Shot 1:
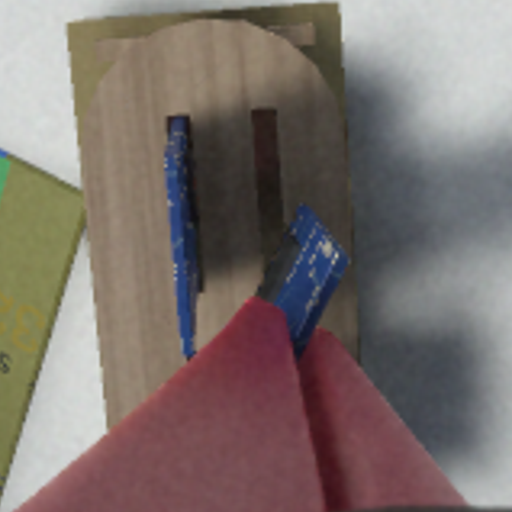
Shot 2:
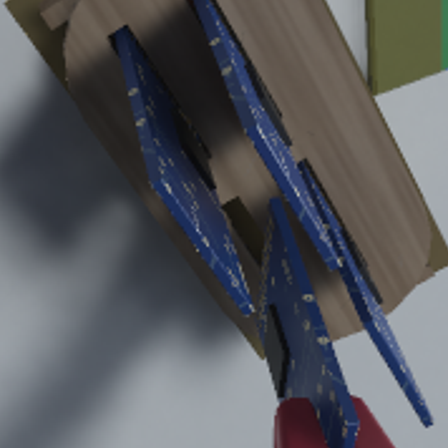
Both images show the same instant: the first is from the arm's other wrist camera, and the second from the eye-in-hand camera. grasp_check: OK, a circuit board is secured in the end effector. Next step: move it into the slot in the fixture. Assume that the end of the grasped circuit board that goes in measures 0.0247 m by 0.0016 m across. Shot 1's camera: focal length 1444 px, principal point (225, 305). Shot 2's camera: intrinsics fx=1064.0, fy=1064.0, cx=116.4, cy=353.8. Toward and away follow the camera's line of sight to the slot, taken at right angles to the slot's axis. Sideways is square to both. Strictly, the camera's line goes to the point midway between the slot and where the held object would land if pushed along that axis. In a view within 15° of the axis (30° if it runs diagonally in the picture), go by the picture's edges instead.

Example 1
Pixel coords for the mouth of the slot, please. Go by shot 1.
(270, 199)
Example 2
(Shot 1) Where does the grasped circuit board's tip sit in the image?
(265, 284)
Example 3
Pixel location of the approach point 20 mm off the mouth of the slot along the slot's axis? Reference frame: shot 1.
(275, 222)
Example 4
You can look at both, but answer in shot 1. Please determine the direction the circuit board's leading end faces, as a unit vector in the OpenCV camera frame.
[-0.04, -0.19, 0.98]
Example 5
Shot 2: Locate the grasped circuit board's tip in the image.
(266, 262)
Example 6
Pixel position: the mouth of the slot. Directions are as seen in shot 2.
(263, 255)
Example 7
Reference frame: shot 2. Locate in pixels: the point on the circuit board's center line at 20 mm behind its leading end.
(294, 350)
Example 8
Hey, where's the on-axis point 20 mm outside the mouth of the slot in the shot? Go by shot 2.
(290, 329)
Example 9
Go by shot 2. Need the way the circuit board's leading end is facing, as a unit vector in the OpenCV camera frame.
[-0.10, -0.69, 0.72]
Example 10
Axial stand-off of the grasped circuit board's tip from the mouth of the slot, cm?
1.4 cm
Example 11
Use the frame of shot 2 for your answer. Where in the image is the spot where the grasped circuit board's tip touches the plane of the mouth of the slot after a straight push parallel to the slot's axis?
(248, 211)
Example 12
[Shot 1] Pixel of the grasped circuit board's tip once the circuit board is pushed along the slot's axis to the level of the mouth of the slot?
(262, 264)
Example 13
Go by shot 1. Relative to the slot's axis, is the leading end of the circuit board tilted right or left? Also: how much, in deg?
2° left
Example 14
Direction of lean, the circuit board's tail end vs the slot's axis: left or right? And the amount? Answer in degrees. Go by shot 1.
2° right
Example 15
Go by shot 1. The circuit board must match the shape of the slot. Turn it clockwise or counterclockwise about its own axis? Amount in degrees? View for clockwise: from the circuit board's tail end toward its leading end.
31° counterclockwise
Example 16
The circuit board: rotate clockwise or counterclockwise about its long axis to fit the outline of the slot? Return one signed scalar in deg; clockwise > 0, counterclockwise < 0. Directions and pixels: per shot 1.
-31
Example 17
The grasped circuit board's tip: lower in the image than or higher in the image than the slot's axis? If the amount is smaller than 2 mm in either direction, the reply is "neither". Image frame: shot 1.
lower
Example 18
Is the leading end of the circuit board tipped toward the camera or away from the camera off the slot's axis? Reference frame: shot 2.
toward
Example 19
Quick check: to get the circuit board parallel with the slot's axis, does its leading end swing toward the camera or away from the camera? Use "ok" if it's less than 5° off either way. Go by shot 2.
ok
